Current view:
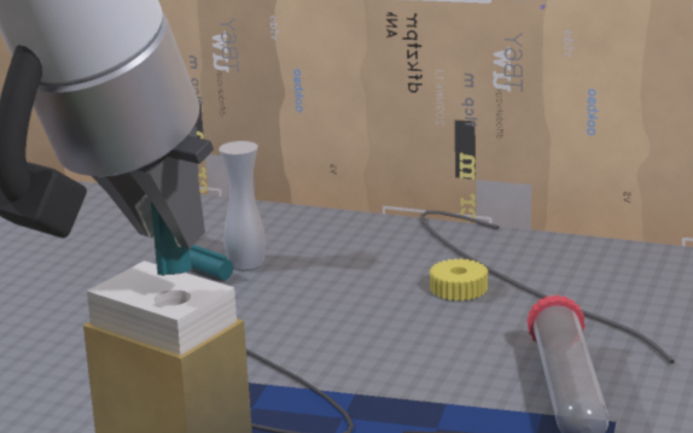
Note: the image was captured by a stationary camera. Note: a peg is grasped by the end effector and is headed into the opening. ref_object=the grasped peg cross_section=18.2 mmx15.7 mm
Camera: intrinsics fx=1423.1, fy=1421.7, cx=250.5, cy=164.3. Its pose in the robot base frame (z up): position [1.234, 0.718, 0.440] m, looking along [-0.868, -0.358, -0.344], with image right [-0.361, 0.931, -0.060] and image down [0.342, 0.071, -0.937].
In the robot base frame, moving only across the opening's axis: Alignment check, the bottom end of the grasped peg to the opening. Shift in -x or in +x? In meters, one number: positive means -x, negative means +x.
-0.0059
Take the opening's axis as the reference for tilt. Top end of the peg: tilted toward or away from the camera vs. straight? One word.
away
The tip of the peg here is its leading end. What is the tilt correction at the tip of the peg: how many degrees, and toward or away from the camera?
8° away from the camera
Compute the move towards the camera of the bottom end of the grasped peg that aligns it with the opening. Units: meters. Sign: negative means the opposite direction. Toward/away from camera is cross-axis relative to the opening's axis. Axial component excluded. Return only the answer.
0.0054
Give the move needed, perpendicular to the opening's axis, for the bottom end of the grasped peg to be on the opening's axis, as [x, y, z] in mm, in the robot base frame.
[5.9, 0.2, 0.0]
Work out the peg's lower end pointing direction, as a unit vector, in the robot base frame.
[0.13, 0.06, -0.99]
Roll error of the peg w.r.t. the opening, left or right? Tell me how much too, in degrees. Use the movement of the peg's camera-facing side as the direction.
1° left
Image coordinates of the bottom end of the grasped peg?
[175, 270]
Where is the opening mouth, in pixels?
[172, 297]
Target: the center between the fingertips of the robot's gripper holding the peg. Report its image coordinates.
[172, 234]
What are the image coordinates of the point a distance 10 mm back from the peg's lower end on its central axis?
[173, 250]
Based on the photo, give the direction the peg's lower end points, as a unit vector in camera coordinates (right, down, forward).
[0.07, 0.98, 0.20]
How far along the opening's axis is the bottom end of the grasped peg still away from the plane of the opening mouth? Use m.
0.0118 m
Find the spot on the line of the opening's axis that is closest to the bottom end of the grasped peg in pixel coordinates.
[170, 275]
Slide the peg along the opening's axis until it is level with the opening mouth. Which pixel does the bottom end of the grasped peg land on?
[177, 292]
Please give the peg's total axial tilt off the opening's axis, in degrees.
8
